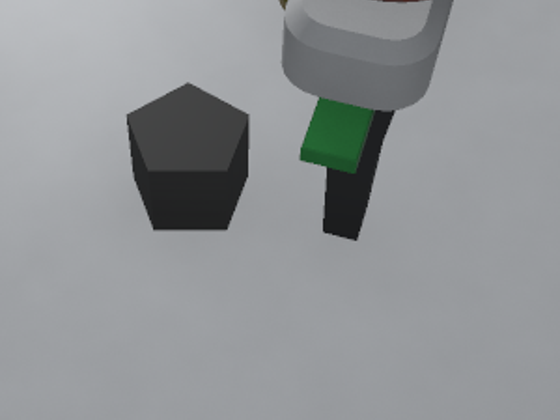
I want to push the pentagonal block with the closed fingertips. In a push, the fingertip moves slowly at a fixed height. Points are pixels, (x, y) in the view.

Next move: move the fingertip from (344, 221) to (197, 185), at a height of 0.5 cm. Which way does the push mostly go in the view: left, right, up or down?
left

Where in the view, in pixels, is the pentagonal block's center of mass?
(189, 161)

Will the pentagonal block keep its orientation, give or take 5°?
Yes.
